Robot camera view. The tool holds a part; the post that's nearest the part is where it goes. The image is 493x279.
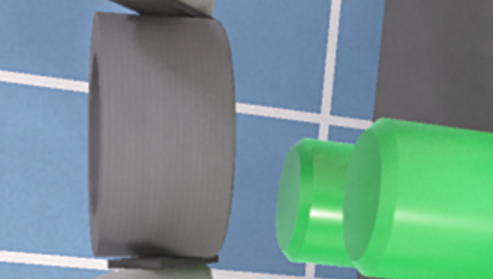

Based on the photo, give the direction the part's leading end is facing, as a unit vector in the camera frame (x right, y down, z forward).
[0.94, 0.00, 0.35]

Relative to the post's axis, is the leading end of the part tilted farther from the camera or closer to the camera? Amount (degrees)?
1° farther

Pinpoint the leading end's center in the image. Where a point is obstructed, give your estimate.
[215, 139]

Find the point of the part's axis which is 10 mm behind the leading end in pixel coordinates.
[110, 135]

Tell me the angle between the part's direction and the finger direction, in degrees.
62

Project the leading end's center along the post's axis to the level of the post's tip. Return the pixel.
[305, 151]

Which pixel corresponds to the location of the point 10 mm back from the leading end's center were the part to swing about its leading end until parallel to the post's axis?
[111, 126]

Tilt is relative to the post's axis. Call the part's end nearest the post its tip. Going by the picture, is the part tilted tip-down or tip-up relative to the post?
tip-up

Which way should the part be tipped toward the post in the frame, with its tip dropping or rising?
dropping

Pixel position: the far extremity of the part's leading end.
[198, 139]

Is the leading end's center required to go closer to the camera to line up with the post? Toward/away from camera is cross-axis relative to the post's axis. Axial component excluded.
No

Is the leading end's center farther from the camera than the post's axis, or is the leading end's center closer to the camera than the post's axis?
Closer

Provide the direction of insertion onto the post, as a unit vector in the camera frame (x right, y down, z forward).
[0.94, 0.09, 0.34]

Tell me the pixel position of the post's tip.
[287, 198]

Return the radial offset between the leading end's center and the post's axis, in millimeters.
8
